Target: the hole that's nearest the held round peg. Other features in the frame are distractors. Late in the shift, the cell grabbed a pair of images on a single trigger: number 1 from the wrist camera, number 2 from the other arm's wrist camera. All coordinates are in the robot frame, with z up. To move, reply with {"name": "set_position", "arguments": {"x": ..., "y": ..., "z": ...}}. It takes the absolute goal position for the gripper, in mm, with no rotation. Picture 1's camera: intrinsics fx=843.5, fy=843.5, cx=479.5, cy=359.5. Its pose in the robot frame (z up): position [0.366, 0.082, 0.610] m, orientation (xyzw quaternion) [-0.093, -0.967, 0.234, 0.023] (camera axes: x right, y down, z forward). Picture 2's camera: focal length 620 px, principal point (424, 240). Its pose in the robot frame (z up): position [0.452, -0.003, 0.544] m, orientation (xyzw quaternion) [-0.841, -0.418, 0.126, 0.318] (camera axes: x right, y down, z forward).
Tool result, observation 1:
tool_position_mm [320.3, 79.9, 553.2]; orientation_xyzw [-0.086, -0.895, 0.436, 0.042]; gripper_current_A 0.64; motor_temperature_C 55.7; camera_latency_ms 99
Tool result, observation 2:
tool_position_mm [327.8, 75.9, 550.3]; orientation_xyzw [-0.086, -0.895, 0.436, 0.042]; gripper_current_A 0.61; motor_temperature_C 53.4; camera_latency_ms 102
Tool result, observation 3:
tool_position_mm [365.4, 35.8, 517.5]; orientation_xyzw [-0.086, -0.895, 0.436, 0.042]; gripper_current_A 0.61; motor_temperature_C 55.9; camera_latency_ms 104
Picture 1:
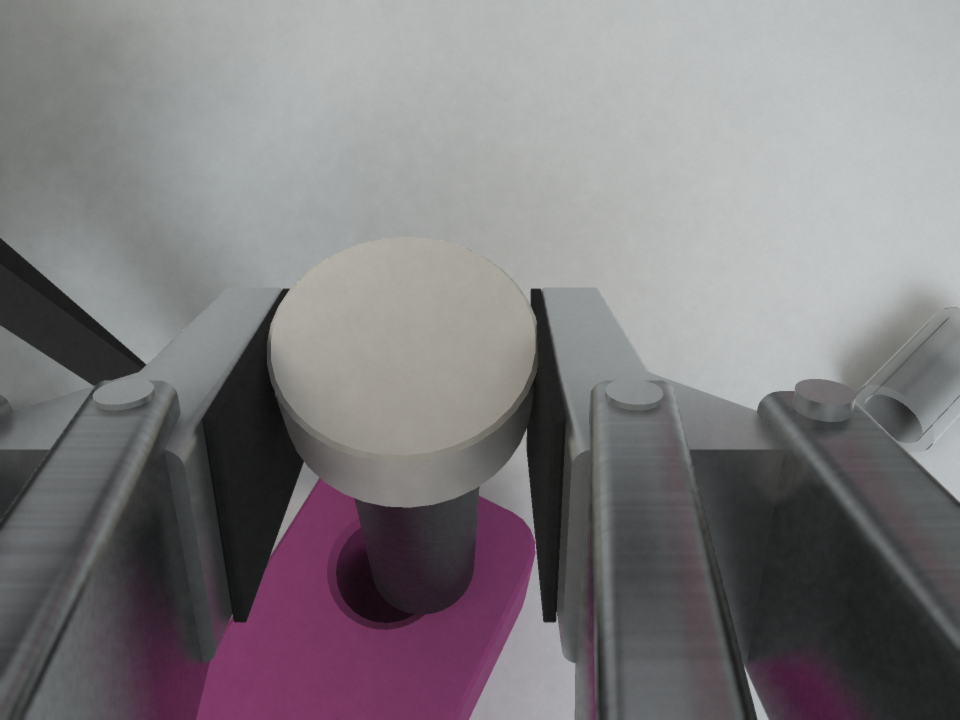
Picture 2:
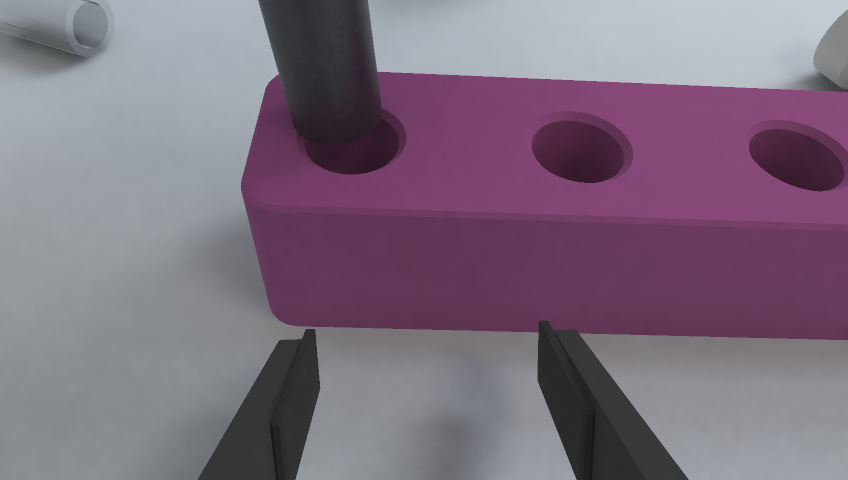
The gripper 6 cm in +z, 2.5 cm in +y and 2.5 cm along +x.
{"name": "set_position", "arguments": {"x": 390.4, "y": 60.8, "z": 577.5}}

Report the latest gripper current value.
0.61 A

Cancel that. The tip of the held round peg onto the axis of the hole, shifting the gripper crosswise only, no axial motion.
{"name": "set_position", "arguments": {"x": 371.4, "y": 35.0, "z": 517.5}}
